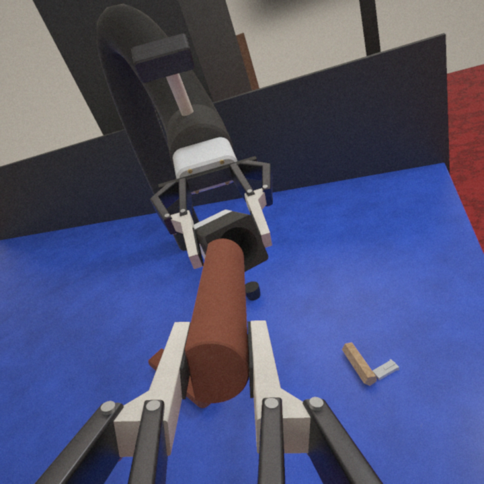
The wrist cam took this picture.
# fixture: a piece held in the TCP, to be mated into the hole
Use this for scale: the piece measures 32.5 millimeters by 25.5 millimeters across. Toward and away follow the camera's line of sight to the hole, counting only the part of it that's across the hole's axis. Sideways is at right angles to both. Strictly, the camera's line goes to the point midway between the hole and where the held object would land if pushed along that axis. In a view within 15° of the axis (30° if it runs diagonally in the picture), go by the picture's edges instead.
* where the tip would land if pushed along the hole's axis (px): [220, 256]
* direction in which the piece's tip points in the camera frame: [-0.01, -0.33, 0.94]
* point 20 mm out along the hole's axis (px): [245, 252]
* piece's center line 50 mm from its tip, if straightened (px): [242, 272]
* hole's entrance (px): [238, 248]
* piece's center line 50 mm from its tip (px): [219, 287]
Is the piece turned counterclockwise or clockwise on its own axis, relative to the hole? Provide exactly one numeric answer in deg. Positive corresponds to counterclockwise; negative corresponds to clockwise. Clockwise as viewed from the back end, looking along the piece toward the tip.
-15
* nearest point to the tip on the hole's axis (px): [241, 249]
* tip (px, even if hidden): [222, 258]
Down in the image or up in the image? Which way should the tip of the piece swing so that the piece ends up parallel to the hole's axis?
down
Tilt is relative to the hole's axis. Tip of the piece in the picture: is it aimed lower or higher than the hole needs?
higher
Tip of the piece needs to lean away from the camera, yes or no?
No
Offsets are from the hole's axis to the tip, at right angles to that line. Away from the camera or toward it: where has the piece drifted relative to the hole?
Toward it
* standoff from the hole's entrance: 8.5 mm
